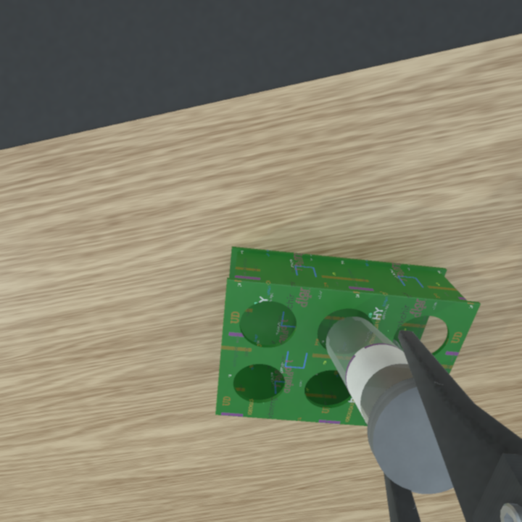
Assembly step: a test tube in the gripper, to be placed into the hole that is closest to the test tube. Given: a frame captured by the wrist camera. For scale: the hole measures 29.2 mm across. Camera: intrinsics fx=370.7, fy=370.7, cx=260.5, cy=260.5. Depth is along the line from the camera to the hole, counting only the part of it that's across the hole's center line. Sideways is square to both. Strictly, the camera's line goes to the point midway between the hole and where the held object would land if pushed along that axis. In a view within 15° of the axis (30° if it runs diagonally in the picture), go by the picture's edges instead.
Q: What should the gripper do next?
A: Swing the test tube's back end 7.5° left and 18.7° to the far side, pivoting on its tip. Shift the test tube 1.5 mm left and 1.7 mm to the near side. Then push it straight in.
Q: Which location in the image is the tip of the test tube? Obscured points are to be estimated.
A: [351, 341]
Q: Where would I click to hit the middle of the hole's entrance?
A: [345, 332]
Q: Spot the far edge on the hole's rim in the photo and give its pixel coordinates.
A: [352, 352]
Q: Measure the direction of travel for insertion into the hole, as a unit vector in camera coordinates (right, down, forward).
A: [-0.01, -0.44, 0.90]
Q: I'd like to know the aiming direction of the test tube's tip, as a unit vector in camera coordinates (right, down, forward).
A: [-0.02, -0.11, 0.99]
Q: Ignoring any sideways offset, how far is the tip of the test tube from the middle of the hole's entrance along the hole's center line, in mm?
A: 6.7 mm
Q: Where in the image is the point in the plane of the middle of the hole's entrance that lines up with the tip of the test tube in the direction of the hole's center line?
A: [349, 333]
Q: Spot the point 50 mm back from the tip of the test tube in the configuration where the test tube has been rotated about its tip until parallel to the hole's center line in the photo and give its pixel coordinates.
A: [381, 425]
